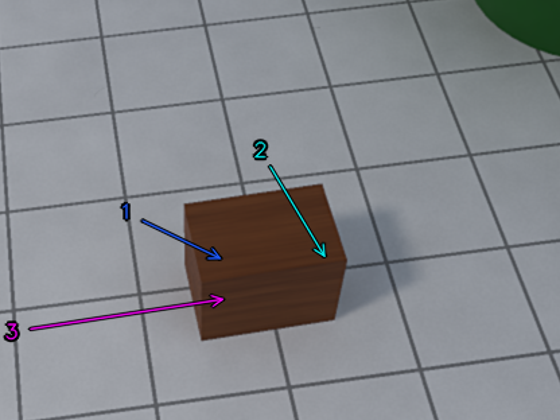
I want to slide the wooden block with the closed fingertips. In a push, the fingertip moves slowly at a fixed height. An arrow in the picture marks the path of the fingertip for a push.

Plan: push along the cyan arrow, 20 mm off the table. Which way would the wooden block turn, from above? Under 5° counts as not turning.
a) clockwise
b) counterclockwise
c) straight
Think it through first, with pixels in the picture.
The push goes from (270, 166) to (324, 255).
In the picture, it goes mostly down.
The center of mass is at (260, 263). Projected to the push's height, it's at (261, 252).
The push's line passes right of the center of mass.
Pushing down, right of the center of mass, turns it clockwise.
Answer: a
